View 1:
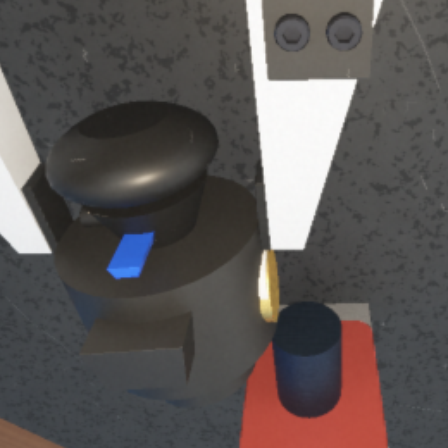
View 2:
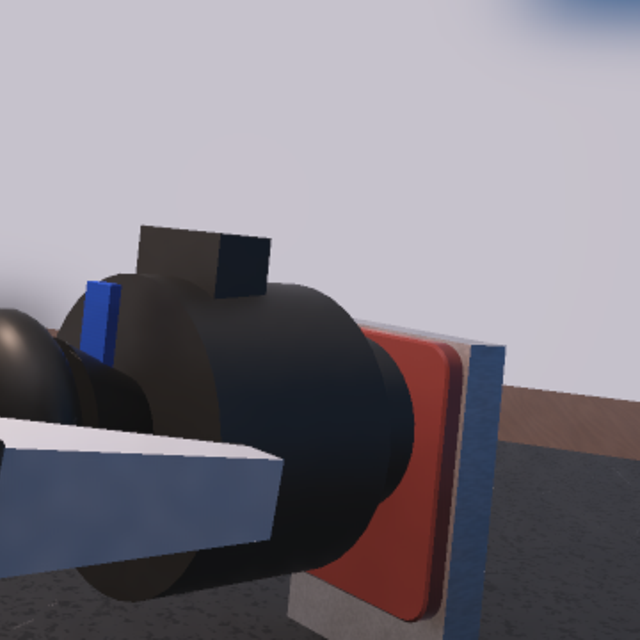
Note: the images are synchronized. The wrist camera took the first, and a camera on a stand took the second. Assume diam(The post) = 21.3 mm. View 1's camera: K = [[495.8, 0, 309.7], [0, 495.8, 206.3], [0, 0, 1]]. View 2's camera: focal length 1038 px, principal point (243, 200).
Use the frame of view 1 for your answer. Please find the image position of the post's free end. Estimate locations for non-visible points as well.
(306, 327)
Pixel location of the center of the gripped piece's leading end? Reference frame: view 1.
(204, 360)
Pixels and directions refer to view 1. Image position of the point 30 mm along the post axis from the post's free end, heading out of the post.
(302, 249)
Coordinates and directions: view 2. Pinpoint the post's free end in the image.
(248, 455)
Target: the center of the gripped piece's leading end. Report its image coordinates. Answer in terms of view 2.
(348, 420)
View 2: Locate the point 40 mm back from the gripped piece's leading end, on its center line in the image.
(156, 430)
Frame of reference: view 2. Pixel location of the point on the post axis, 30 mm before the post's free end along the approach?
(111, 462)
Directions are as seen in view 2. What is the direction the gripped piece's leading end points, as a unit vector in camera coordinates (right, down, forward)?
[0.76, 0.10, 0.65]
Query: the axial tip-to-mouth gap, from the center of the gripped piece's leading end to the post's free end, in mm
1.4 mm
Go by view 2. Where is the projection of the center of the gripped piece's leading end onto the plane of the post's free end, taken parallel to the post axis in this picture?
(354, 420)
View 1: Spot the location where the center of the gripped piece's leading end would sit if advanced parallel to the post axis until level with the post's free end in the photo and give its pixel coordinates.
(205, 363)
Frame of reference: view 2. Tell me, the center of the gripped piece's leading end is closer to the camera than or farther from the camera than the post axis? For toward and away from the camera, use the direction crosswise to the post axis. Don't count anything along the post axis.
Closer
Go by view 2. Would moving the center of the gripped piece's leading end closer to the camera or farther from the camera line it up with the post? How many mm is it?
Farther, 30.2 mm
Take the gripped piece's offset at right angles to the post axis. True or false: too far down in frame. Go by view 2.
False
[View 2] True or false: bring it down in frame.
True
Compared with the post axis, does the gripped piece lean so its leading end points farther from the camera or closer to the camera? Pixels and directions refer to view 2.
Farther
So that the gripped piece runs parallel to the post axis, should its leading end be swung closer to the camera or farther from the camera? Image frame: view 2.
Closer
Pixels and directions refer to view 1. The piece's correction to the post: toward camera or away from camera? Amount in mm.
Away from camera, 6.9 mm.
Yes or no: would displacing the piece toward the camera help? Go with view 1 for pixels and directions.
No
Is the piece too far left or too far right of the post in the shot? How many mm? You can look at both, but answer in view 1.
Left, 29.9 mm
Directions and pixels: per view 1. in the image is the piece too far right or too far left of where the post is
too far left
